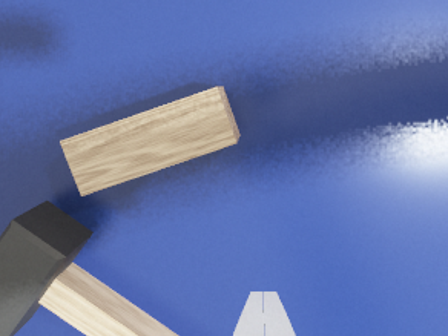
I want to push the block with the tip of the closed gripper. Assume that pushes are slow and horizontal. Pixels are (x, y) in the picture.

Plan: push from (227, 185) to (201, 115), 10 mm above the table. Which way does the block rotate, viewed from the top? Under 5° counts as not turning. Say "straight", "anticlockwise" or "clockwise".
anticlockwise
